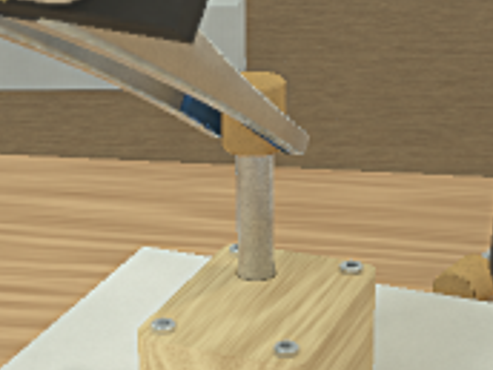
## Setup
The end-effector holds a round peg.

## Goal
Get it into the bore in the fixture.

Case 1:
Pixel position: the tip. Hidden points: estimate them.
(256, 272)
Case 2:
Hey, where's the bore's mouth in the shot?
(256, 273)
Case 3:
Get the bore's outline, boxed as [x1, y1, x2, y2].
[236, 264, 276, 281]
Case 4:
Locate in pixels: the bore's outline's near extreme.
(256, 281)
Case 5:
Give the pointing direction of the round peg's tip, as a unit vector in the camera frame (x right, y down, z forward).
[0.03, 0.91, 0.42]
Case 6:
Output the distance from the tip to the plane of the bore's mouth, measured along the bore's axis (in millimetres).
0 mm
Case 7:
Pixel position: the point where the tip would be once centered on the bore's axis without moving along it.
(256, 272)
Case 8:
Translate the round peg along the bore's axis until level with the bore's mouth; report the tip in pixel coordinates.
(256, 273)
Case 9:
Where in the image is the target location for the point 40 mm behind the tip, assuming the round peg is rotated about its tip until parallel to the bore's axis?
(253, 115)
